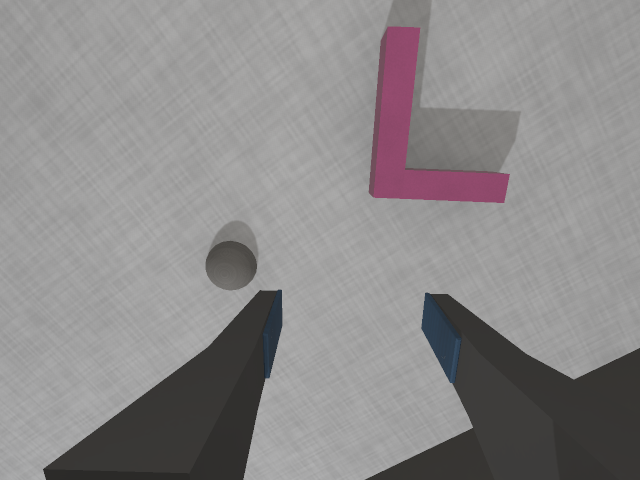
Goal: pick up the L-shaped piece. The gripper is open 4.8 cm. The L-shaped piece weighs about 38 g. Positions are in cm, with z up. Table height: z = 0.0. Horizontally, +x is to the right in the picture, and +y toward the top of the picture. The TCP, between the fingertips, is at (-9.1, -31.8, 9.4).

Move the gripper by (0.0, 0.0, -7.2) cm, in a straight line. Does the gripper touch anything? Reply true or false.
false

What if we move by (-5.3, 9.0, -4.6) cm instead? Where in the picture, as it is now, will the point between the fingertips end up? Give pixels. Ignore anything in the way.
(219, 52)

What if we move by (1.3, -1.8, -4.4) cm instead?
(370, 299)

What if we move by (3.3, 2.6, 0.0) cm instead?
(459, 235)

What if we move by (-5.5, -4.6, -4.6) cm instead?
(237, 345)

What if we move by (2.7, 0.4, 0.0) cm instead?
(431, 300)

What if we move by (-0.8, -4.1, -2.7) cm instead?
(327, 362)

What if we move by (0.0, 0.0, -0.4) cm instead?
(351, 303)
